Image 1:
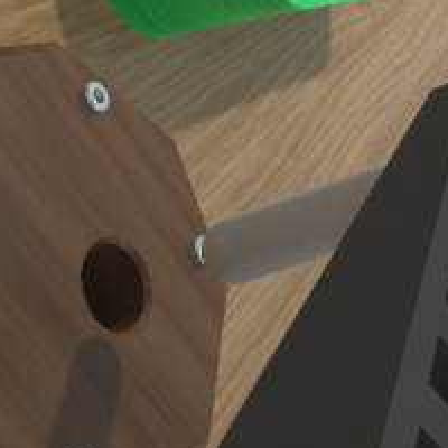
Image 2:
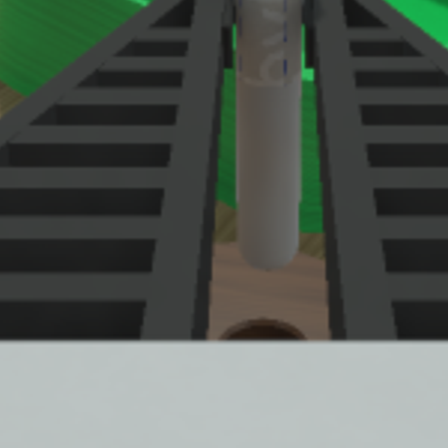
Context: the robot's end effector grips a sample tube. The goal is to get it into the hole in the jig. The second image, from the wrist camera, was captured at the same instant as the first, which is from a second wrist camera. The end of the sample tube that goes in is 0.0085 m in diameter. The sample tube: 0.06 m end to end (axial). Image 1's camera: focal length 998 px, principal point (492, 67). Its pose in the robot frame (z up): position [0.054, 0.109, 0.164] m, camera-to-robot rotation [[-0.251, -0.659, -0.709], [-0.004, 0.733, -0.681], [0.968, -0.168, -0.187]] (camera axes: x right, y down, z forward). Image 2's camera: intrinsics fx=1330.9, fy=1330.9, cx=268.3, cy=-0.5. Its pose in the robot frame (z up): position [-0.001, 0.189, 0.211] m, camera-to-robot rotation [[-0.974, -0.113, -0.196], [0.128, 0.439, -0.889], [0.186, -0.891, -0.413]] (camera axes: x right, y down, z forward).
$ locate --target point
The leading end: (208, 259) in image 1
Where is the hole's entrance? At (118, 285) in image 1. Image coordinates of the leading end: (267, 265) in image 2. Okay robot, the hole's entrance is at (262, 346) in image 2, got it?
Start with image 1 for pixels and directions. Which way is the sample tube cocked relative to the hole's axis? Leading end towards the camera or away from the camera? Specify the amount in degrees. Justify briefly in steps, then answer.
Leading end at (208, 259)
10 mm back along its center line: (276, 236)
If it were straight, that would be at (276, 236)
The difference has a component of 0.3 px away from the camera
At about 4.19 px/mm, that's 0.3 / 4.19 = 0.1 mm
Its back end leans asin(0.1 / 10) = 1° that way, so its leading end points towards the camera
Final answer: 1° towards

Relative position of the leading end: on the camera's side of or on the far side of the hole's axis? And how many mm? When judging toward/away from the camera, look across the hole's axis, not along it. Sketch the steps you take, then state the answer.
Image 1: leading end at (208, 259), hole at (118, 285)
Image 2: leading end at (267, 265), hole at (262, 346)
Let g be the gap along the axis, d the offset away from image 1's camera, and s the offset downward in image 1
s ≈ 0.5 mm
In image 1 it looks 10.9 mm out along the axis: 0.78 g + 0.62 d = 10.9
In image 2 it looks 0.7 mm across the axis (right is positive): 0.66 d + 0.75 s = 0.7
Solving: g = 13.6 mm, d = 0.5 mm
Final answer: 0.5 mm to the far side

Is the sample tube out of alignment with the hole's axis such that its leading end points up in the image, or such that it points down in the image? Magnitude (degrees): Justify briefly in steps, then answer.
Leading end at (208, 259)
10 mm back along its center line: (276, 236)
If it were straight, that would be at (276, 236)
The difference has a component of 0.2 px up in the image
At about 8.18 px/mm, that's 0.2 / 8.18 = 0.0 mm
Its back end leans asin(0.0 / 10) = 0° that way
Final answer: 0°

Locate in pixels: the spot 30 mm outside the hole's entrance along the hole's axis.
(318, 217)

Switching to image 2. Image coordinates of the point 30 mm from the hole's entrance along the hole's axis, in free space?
(262, 160)

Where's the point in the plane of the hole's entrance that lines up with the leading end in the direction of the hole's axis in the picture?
(267, 346)

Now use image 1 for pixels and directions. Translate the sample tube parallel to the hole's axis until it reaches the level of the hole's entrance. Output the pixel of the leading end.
(121, 288)
